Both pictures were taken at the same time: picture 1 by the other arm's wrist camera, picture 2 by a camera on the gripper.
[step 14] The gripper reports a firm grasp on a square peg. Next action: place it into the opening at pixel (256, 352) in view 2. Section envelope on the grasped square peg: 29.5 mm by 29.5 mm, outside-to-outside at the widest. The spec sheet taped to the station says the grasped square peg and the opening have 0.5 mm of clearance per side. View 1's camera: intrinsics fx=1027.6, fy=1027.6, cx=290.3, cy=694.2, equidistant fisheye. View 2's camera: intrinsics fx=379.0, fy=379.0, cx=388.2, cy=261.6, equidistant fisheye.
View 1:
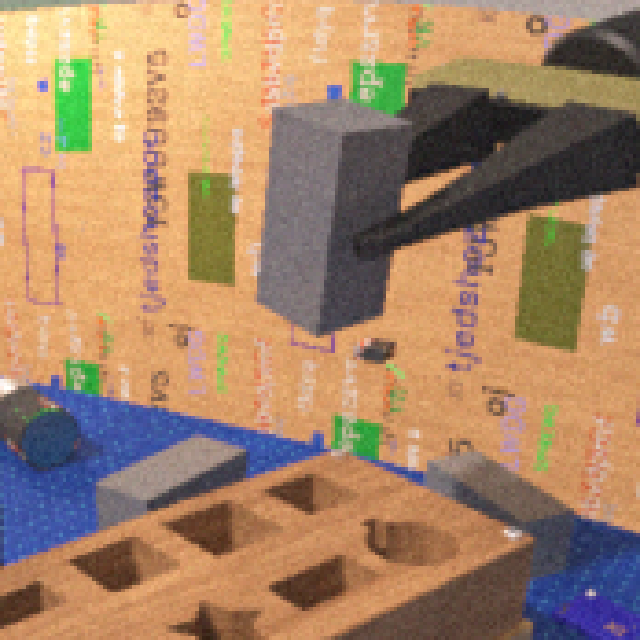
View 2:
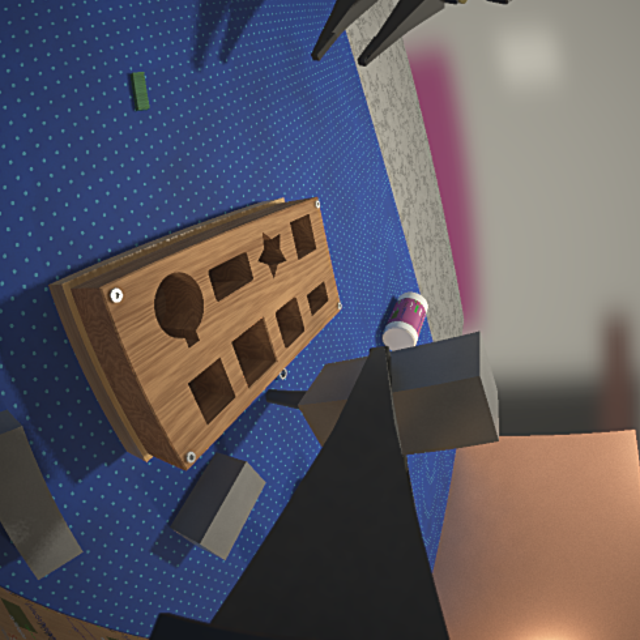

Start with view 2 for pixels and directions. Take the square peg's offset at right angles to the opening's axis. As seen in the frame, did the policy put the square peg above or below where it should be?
Below
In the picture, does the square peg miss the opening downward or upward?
It misses downward in the picture.
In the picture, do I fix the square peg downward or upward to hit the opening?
Fix it upward in the picture.
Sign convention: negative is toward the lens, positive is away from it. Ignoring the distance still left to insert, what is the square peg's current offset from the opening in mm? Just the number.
-31.4
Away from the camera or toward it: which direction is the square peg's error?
Toward the camera.
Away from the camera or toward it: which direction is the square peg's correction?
Away from the camera.
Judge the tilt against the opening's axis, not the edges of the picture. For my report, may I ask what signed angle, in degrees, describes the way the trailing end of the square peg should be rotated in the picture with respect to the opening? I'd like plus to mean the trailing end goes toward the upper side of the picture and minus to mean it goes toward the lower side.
-12°
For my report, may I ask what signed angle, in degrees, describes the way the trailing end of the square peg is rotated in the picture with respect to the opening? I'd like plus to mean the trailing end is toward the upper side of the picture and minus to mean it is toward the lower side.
+12°
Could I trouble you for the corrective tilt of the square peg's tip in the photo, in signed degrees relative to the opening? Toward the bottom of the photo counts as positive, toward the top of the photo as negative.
-12°
